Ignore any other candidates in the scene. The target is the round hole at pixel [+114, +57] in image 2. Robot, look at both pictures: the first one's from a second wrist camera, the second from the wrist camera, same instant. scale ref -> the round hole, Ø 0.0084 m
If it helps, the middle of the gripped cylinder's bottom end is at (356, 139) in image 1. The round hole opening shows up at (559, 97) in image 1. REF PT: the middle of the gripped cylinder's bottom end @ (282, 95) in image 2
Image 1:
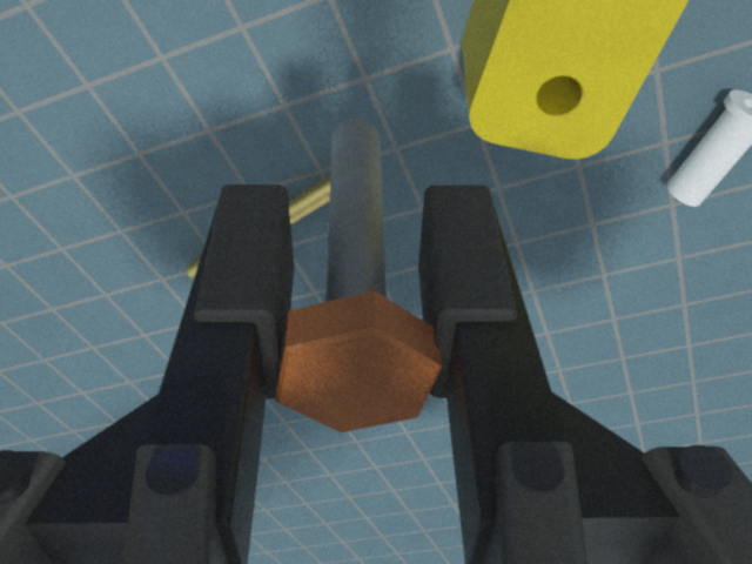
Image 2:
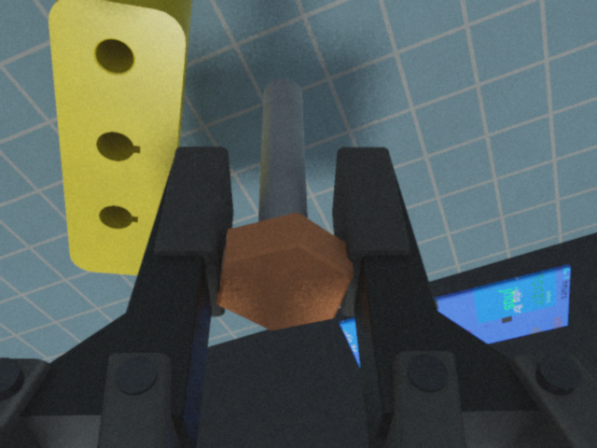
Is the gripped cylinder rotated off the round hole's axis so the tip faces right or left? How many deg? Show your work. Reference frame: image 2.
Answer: Tip at (282, 95)
50 mm back along its center line: (283, 284)
If it were straight, that would be at (302, 280)
The difference has a component of 17.3 px left
At about 6.73 px/mm, that's 17.3 / 6.73 = 2.6 mm
Its tail end leans asin(2.6 / 50) = 3° that way, so its tip points right
Final answer: 3 degrees right
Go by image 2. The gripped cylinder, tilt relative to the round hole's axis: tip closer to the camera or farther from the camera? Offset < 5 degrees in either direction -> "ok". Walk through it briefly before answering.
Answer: Tip at (282, 95)
50 mm back along its center line: (283, 284)
If it were straight, that would be at (302, 280)
The difference has a component of 5.8 px farther from the camera
At about 4.61 px/mm, that's 5.8 / 4.61 = 1.3 mm
Its tail end leans asin(1.3 / 50) = 1° that way, so its tip points closer to the camera
Final answer: ok
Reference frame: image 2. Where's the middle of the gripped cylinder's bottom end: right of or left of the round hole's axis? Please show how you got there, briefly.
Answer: Tip at (282, 95), round hole at (114, 57)
Gap along the axis ≈ 16.6 mm
Pushed straight in, it lands at (278, 56)
Its miss has a component of 163.5 px right
Scale that way ≈ 4.51 px/mm
Offset = 163.5 / 4.51 = 36.3 mm
Final answer: right
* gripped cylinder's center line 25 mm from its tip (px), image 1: (356, 237)
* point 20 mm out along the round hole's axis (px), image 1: (576, 162)
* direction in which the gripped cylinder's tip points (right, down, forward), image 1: [-0.02, -0.71, 0.70]
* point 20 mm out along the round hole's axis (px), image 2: (98, 106)
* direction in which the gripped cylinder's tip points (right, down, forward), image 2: [-0.02, -0.71, 0.70]
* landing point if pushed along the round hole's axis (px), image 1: (360, 87)
